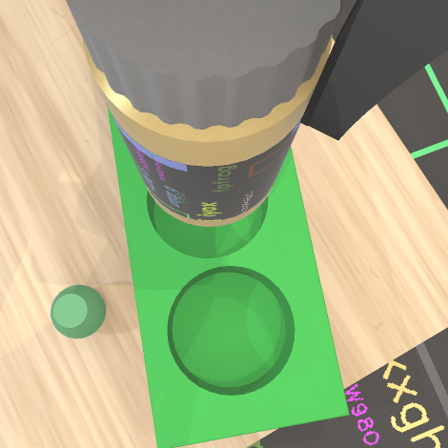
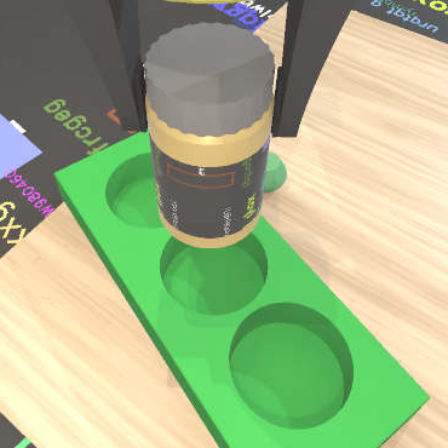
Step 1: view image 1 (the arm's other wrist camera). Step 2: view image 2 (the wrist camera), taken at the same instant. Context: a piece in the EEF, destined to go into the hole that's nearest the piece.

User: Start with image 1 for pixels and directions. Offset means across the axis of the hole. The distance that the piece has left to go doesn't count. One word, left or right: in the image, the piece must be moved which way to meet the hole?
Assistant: left
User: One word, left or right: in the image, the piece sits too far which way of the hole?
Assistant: right
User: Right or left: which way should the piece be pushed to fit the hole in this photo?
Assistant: It should be pushed to the left.
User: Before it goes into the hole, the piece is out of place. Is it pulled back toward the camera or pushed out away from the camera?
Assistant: Pulled back
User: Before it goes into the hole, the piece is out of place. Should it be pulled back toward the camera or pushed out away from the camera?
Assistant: Pushed out
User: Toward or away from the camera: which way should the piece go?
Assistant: Away from the camera
